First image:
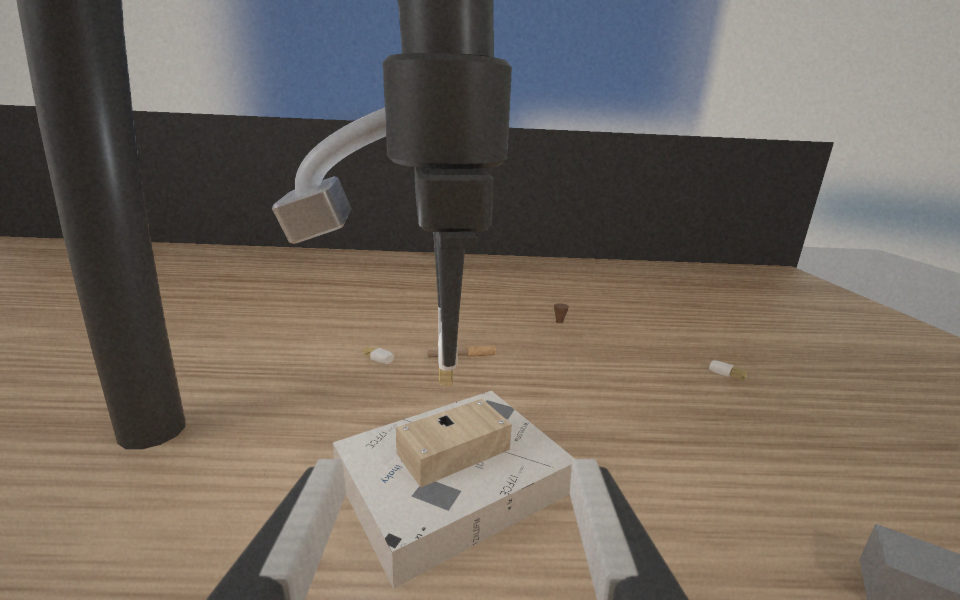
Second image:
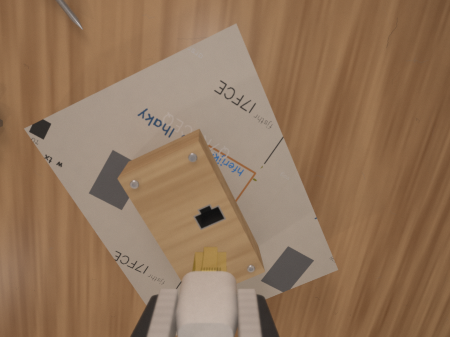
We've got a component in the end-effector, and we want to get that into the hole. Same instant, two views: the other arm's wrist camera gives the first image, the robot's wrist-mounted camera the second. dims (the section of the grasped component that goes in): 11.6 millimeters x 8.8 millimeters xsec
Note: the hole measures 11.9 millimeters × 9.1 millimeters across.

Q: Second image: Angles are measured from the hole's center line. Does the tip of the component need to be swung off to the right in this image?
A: No.
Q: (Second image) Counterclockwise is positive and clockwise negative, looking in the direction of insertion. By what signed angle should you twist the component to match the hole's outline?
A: +25°
